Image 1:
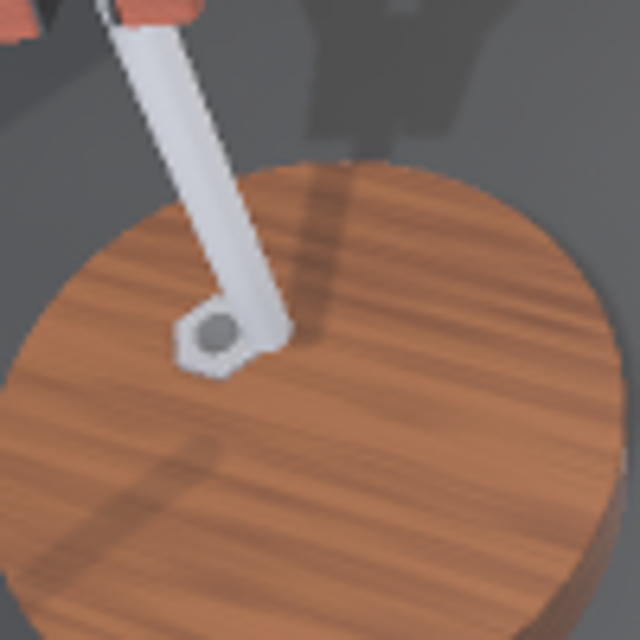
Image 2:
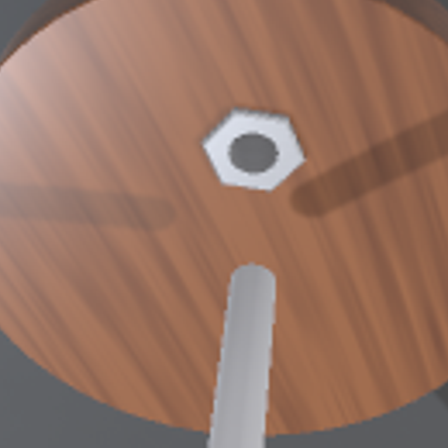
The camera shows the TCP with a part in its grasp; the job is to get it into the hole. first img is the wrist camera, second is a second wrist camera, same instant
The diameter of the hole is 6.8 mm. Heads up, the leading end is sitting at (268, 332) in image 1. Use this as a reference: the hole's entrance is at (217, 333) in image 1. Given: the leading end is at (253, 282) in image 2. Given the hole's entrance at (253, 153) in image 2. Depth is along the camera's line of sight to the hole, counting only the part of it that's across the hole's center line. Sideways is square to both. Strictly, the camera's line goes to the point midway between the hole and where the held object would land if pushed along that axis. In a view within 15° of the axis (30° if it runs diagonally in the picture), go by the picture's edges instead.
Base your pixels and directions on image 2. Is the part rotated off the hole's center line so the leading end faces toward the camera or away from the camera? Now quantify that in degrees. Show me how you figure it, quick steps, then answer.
Leading end at (253, 282)
30 mm back along its center line: (236, 437)
If it were straight, that would be at (240, 442)
The difference has a component of 4.8 px toward the camera
At about 5.64 px/mm, that's 4.8 / 5.64 = 0.9 mm
Its back end leans asin(0.9 / 30) = 2° that way, so its leading end points away from the camera
Answer: Away, 2°
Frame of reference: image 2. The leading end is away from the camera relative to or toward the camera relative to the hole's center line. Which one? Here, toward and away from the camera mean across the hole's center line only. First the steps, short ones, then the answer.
Image 2: leading end at (253, 282), hole at (253, 153)
Image 1: leading end at (268, 332), hole at (217, 333)
Let g be the gap along the axis, d the offset away from image 2's camera, and s the offset to the right in image 2
s ≈ 1.5 mm
In image 2 it looks 18.0 mm out along the axis: 0.51 g + 0.86 d - 0.01 s = 18.0
In image 1 it looks -2.6 mm out along the axis: 0.61 g - 0.75 d + 0.26 s = -2.6
Solving: g = 12.1 mm, d = 13.8 mm
Answer: Away
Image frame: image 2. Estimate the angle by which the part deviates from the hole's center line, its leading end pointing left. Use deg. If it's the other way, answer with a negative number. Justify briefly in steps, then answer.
Leading end at (253, 282)
30 mm back along its center line: (236, 437)
If it were straight, that would be at (240, 442)
The difference has a component of 3.8 px left
At about 8.66 px/mm, that's 3.8 / 8.66 = 0.4 mm
Its back end leans asin(0.4 / 30) = 1° that way, so its leading end points right
Answer: -1
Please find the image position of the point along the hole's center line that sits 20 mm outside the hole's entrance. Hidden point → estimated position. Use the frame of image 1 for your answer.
(180, 247)
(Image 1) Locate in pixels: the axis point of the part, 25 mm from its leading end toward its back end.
(216, 211)
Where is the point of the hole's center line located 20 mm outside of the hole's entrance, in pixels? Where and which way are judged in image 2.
(245, 235)
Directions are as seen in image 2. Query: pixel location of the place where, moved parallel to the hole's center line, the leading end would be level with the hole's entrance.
(257, 232)
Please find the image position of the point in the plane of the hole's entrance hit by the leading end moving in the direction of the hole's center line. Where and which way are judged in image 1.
(287, 382)
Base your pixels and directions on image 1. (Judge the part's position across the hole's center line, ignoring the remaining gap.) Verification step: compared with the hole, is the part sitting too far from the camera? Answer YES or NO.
NO
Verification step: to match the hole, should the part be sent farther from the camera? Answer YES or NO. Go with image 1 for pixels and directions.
YES
